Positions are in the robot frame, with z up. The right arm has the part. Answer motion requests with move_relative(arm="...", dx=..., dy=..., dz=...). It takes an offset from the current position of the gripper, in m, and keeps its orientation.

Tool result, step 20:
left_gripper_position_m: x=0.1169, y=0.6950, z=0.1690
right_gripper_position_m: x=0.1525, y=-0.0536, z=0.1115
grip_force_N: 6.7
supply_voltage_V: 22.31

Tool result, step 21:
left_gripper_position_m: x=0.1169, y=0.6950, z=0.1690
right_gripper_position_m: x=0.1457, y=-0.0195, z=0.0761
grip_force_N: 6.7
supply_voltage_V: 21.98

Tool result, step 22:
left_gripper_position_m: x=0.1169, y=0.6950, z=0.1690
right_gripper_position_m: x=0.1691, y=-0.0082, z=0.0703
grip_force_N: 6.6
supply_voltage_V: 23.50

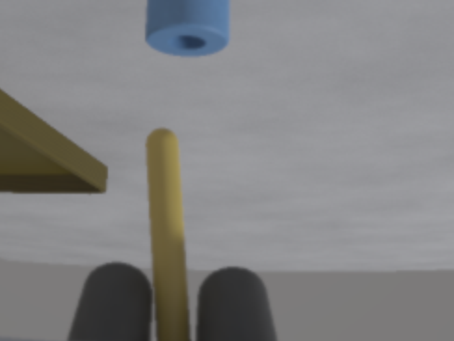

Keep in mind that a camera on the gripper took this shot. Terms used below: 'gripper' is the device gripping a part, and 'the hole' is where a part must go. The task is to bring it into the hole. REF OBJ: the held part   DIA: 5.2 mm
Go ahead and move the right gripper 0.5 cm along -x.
move_relative(arm="right", dx=-0.0050, dy=0.0000, dz=0.0000)
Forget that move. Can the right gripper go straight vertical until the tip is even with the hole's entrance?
move_relative(arm="right", dx=0.0000, dy=0.0000, dz=-0.0130)
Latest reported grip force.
6.6 N
